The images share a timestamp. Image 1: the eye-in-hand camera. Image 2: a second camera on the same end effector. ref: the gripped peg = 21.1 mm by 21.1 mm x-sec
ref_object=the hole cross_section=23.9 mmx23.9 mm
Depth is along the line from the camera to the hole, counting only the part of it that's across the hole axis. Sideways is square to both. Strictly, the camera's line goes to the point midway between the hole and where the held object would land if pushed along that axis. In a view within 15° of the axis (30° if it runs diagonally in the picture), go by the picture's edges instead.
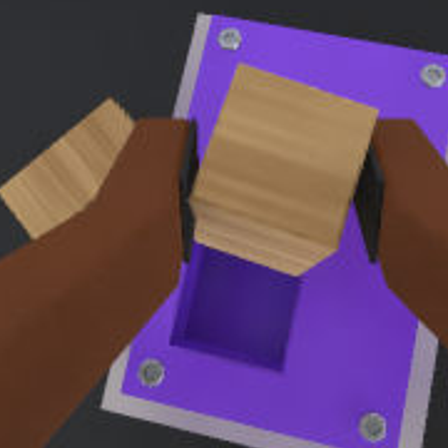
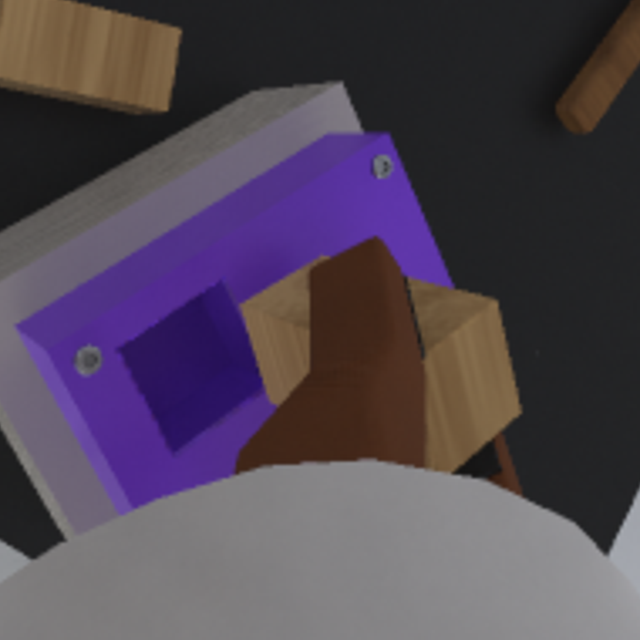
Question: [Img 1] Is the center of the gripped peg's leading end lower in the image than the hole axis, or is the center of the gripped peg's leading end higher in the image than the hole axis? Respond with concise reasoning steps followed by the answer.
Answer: Leading end at [262, 209], hole at [236, 299]
Gap along the axis ≈ 6.4 mm
Pushed straight in, it lands at [264, 213]
Its miss has a component of 86.4 px up in the image
Scale that way ≈ 4.83 px/mm
Offset = 86.4 / 4.83 = 17.9 mm
=> higher

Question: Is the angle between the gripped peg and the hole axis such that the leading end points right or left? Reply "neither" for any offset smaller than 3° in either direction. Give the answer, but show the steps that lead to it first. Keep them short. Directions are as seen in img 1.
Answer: Leading end at [262, 209]
30 mm back along its center line: [276, 175]
If it were straight, that would be at [251, 187]
The difference has a component of 25.6 px right
At about 6.32 px/mm, that's 25.6 / 6.32 = 4.1 mm
Its rear end leans asin(4.1 / 30) = 8° that way, so its leading end points left
=> left

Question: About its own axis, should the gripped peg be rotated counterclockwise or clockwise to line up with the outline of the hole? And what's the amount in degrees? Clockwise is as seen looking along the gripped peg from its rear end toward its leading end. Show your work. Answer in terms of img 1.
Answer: Across its leading end, its midline runs from [215, 193] to [309, 225]
Matched to the hole, that would run from [214, 198] to [310, 220]
So it's rolled about 6° clockwise
=> counterclockwise, 6°

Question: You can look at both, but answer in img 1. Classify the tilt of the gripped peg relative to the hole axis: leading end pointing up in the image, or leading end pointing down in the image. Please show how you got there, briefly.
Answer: Leading end at [262, 209]
30 mm back along its center line: [276, 175]
If it were straight, that would be at [251, 187]
The difference has a component of 11.7 px up in the image
At about 6.25 px/mm, that's 11.7 / 6.25 = 1.9 mm
Its rear end leans asin(1.9 / 30) = 4° that way, so its leading end points down in the image
=> down

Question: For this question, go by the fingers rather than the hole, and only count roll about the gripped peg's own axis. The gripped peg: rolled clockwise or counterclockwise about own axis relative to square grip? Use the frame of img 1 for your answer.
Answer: clockwise

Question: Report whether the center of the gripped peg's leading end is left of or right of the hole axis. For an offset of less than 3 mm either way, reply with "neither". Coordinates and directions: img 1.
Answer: right

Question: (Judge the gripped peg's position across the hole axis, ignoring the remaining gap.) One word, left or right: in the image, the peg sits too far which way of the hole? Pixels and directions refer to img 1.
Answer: right

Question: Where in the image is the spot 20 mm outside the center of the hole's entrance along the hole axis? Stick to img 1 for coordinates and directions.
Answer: [225, 301]

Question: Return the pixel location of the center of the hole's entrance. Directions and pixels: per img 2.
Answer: [199, 366]

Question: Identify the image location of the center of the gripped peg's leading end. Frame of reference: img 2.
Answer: [294, 326]

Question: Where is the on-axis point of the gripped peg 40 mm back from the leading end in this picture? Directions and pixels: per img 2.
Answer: [450, 384]

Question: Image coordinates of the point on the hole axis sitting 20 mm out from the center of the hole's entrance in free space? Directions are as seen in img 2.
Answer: [247, 392]

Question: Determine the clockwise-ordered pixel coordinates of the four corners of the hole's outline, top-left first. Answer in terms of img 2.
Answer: [119, 349], [223, 280], [272, 381], [175, 455]

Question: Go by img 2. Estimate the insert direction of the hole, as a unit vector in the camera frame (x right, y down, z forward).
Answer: [-0.48, 0.01, 0.87]

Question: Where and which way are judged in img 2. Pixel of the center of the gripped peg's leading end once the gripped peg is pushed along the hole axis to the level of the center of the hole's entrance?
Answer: [278, 320]
